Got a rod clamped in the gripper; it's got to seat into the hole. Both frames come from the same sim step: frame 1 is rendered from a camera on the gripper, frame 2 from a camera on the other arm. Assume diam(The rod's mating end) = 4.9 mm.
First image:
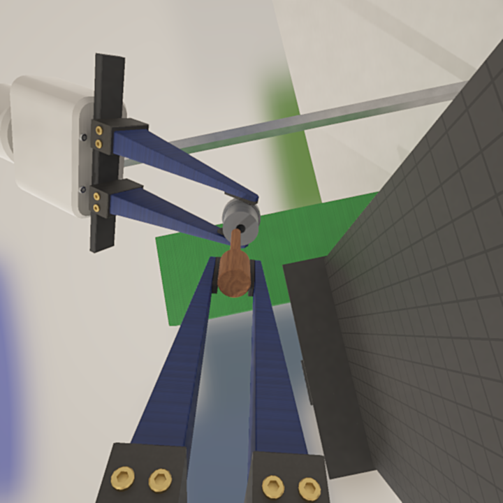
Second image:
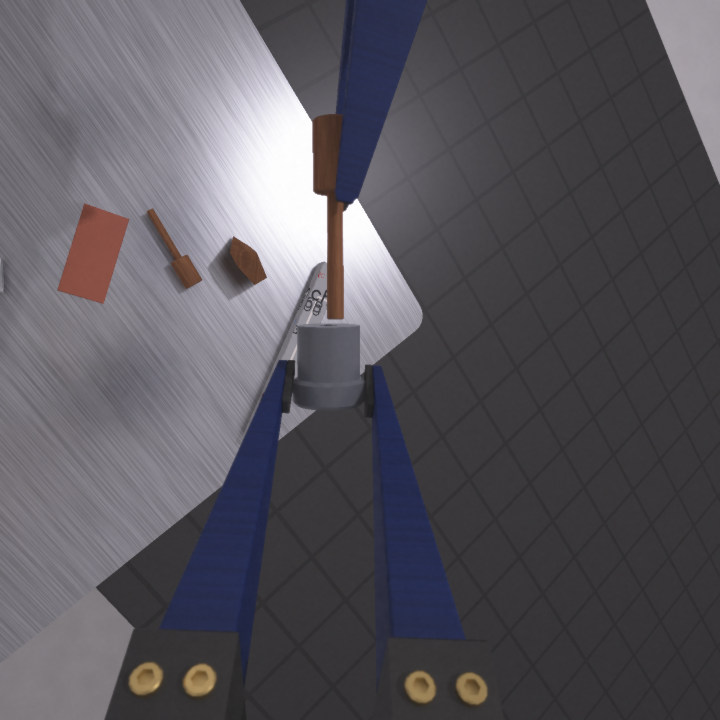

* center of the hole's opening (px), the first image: (240, 228)
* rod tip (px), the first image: (236, 233)
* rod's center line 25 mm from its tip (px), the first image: (235, 251)
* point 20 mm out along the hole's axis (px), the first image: (239, 242)
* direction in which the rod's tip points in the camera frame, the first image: [-0.02, -0.39, 0.92]
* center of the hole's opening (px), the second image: (328, 325)
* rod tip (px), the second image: (335, 319)
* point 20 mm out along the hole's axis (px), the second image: (328, 257)
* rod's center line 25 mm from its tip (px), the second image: (335, 233)
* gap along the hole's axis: 1.9 mm
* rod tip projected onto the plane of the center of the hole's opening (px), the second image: (335, 325)
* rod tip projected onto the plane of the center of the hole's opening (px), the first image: (236, 231)

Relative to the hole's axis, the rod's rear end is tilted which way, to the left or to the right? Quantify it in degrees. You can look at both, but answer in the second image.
0 degrees

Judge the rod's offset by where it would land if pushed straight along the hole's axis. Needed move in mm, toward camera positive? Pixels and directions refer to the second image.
-2.0 mm

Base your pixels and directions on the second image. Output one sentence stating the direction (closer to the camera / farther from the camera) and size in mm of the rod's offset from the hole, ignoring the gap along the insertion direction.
The rod is 2.0 mm closer to the camera.

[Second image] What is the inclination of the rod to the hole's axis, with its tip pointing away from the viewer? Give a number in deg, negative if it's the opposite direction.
-1

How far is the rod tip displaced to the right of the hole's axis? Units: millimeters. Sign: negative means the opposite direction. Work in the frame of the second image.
2.1
